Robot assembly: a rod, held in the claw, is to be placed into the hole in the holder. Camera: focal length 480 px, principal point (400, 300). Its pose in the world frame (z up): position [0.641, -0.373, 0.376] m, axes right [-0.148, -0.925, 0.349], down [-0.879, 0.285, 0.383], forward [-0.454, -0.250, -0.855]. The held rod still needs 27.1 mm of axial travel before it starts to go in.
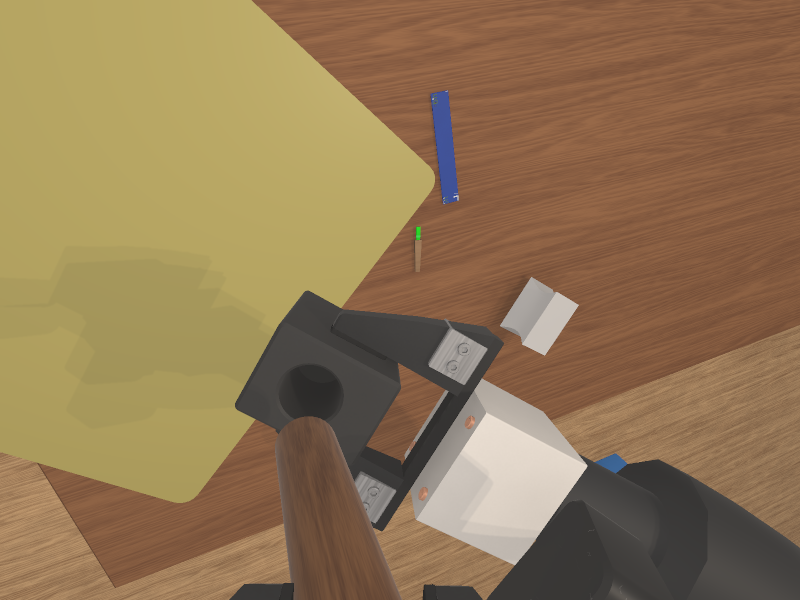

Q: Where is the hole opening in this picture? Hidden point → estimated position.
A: (309, 395)

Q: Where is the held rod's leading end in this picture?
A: (305, 445)

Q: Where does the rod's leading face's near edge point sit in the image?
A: (314, 416)

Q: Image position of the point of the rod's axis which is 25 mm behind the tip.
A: (317, 489)

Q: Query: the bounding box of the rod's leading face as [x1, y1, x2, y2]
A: [274, 416, 335, 473]

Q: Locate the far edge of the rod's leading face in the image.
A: (297, 473)

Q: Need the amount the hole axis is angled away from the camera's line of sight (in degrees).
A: 24

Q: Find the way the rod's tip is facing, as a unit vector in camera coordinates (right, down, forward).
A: [-0.30, -0.16, 0.94]

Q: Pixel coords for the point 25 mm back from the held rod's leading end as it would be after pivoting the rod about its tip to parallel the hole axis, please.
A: (291, 495)

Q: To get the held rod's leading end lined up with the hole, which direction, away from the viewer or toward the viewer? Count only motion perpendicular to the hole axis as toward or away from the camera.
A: Toward

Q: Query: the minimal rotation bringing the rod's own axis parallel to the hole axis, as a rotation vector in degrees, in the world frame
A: [-14, 1, 4]

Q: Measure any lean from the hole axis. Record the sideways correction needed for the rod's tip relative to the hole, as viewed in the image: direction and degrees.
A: Right, 13°

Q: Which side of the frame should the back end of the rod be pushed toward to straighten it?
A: Left

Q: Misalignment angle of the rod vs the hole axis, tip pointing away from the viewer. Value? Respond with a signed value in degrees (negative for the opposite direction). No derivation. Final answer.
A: 7

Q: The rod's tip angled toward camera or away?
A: away

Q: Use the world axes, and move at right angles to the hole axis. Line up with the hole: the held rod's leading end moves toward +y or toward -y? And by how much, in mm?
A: 1.3 mm +y

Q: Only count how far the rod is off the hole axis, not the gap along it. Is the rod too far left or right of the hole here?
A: right

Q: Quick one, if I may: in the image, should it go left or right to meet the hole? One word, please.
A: left

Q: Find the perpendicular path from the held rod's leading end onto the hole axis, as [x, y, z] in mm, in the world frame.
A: [4.5, 1.3, -1.6]
